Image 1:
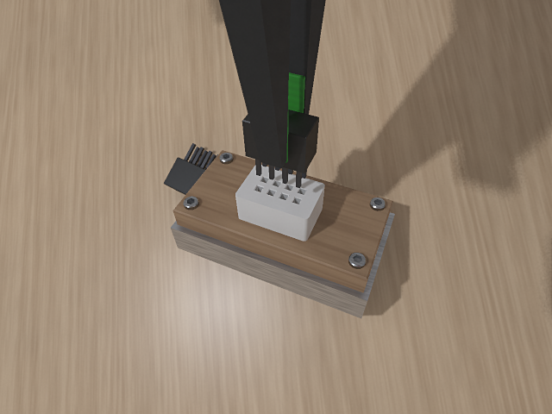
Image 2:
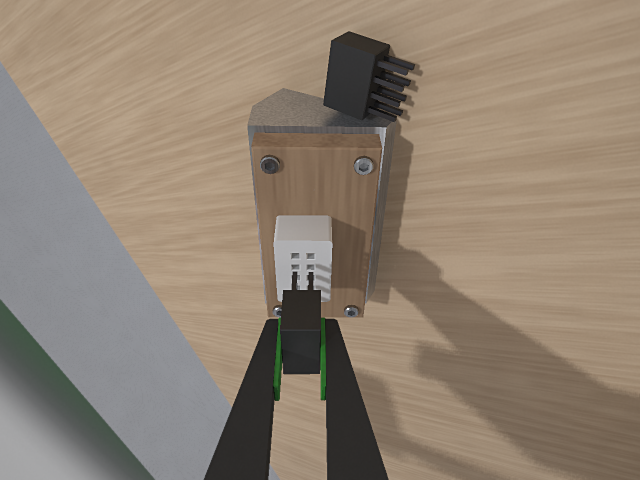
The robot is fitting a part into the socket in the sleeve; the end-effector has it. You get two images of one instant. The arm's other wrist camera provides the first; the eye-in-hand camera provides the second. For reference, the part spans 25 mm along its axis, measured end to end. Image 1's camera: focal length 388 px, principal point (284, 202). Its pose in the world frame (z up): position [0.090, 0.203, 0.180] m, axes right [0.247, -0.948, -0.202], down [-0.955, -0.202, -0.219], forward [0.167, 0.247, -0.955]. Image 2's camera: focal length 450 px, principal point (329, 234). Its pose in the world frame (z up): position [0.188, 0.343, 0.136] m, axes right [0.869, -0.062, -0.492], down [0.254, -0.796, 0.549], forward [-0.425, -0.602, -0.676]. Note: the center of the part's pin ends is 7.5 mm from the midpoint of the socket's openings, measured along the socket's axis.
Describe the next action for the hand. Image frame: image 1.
It's lined up and straight, so push it straight in.
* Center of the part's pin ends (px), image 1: (281, 175)
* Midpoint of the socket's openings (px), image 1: (280, 189)
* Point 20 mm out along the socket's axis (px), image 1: (280, 148)
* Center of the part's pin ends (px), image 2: (303, 289)
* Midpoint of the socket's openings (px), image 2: (303, 273)
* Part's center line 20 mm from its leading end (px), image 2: (301, 339)
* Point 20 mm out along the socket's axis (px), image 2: (301, 319)
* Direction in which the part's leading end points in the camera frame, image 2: [-0.02, -0.64, 0.77]
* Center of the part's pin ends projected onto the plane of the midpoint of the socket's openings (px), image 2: (303, 273)
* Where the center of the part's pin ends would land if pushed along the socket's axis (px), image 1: (281, 189)
